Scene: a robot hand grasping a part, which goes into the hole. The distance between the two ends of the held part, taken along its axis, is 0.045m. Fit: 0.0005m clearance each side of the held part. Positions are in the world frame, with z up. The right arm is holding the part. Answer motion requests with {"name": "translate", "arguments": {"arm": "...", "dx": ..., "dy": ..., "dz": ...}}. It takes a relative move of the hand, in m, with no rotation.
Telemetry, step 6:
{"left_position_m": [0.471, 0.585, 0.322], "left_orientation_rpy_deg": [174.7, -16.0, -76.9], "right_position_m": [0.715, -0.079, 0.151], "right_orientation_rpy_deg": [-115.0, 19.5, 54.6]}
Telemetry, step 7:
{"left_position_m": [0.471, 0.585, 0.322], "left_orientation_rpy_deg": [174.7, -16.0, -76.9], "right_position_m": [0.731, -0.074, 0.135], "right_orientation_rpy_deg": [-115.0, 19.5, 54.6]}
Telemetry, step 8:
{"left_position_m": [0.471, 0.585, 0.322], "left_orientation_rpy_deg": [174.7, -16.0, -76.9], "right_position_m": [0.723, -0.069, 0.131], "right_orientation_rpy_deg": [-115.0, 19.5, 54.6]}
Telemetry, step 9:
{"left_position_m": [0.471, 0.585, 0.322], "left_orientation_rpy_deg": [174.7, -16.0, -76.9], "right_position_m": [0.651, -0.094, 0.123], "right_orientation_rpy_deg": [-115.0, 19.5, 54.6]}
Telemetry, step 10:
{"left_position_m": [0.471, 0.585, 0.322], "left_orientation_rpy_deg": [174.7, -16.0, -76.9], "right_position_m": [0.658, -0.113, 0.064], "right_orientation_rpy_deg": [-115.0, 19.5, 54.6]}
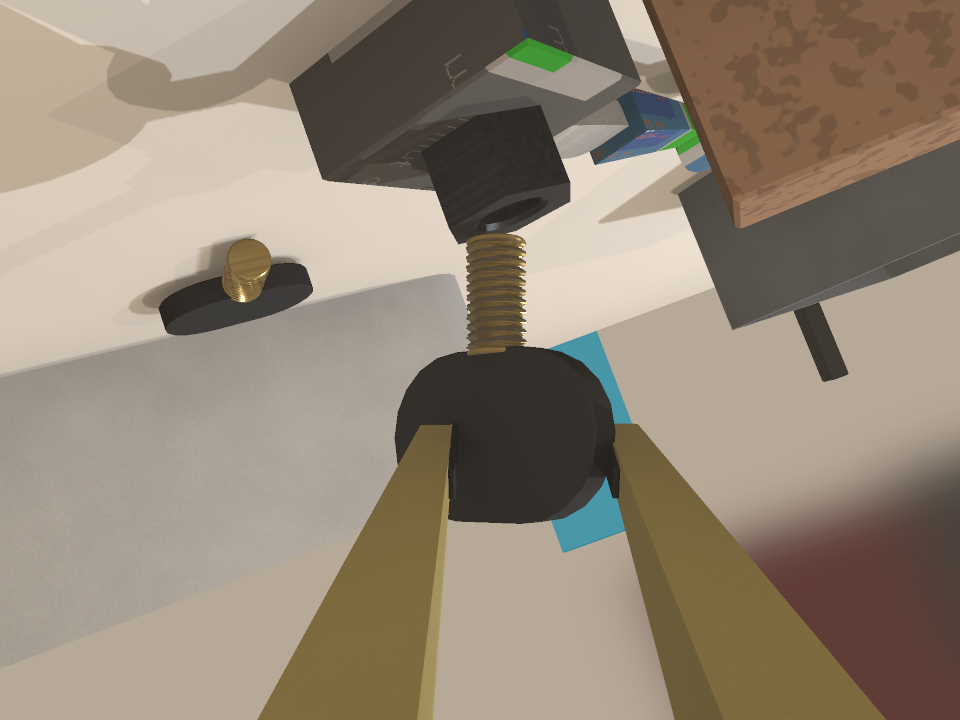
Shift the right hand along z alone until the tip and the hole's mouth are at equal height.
{"name": "translate", "arguments": {"arm": "right", "dx": 0.000, "dy": 0.000, "dz": -0.003}}

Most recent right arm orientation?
[-115.0, 19.5, 54.6]

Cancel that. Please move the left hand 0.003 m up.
{"name": "translate", "arguments": {"arm": "left", "dx": 0.000, "dy": 0.000, "dz": 0.003}}
